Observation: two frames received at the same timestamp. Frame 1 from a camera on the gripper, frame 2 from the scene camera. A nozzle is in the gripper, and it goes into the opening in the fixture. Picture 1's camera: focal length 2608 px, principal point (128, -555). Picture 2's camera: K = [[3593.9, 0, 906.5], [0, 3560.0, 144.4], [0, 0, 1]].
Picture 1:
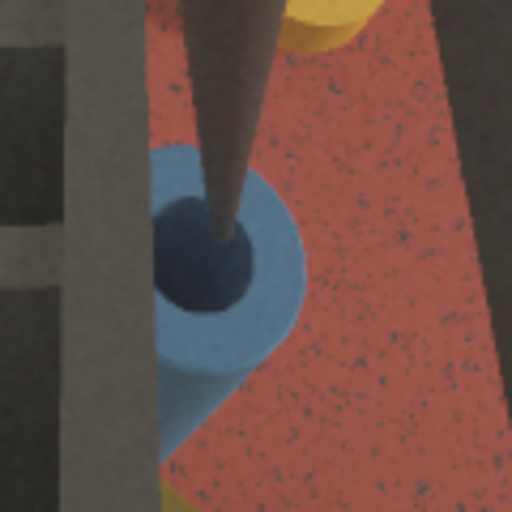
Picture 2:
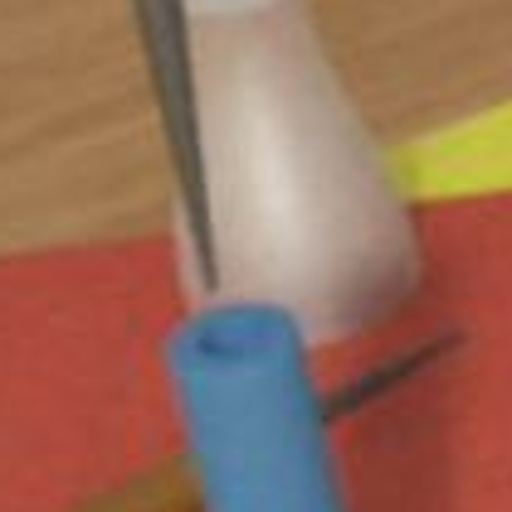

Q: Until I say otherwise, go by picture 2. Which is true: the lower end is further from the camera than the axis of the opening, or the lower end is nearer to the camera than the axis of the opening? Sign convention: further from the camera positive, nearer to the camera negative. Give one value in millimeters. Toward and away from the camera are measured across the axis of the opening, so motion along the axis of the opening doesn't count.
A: 0.9

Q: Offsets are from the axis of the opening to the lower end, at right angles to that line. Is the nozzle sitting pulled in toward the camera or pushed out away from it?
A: Pushed out away from the camera, 0.9 mm.

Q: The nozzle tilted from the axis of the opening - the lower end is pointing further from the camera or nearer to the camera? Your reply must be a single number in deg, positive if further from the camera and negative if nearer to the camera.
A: -18

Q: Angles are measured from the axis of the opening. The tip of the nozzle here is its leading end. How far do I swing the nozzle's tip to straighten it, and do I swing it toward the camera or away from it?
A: 18°, away from the camera

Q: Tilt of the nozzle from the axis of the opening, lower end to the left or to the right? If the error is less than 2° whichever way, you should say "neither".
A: left

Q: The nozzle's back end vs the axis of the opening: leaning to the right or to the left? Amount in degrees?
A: 3° right

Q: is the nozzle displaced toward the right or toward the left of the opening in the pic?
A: toward the left

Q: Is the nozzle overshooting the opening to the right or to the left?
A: left
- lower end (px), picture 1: (221, 232)
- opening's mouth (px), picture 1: (198, 254)
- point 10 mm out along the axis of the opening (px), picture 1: (238, 207)
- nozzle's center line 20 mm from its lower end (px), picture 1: (226, 132)
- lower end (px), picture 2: (212, 289)
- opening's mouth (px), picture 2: (231, 336)
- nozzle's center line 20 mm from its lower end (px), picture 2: (186, 151)
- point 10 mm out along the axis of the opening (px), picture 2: (216, 277)
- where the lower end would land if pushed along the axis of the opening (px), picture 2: (223, 335)
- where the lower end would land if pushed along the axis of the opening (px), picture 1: (191, 268)
